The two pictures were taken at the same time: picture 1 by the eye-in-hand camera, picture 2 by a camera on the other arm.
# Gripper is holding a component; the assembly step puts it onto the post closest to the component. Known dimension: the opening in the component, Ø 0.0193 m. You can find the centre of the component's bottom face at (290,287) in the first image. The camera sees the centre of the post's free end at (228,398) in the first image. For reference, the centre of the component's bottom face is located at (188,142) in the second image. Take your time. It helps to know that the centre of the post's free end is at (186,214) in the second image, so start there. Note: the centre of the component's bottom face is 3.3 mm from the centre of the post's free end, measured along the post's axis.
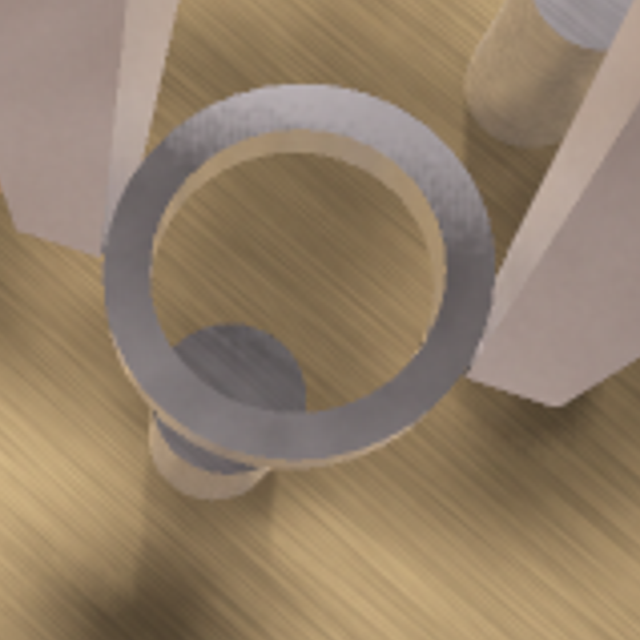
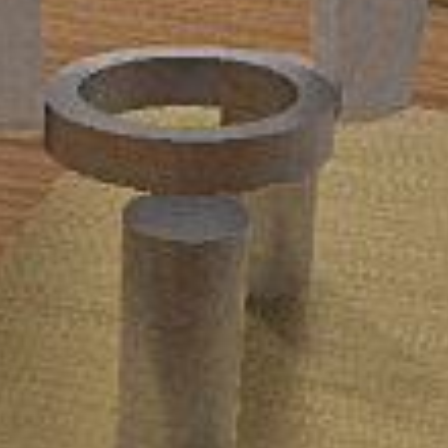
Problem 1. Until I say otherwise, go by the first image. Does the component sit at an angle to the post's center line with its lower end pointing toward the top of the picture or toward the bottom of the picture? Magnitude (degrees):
down, 2°
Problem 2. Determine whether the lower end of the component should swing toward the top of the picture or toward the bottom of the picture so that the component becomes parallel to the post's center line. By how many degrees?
up, 2°
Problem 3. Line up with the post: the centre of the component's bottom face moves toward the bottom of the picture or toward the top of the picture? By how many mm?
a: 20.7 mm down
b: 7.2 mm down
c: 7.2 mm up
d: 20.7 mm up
b
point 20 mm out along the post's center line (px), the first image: (247,352)
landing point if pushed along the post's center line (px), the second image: (187,177)
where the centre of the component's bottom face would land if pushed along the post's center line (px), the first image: (285,297)
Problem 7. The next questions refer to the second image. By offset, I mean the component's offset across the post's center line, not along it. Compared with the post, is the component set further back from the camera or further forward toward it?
Further back
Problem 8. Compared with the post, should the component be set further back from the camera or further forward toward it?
Further forward
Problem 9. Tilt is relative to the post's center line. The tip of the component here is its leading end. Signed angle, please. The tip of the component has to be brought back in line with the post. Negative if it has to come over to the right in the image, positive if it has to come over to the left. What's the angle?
2°
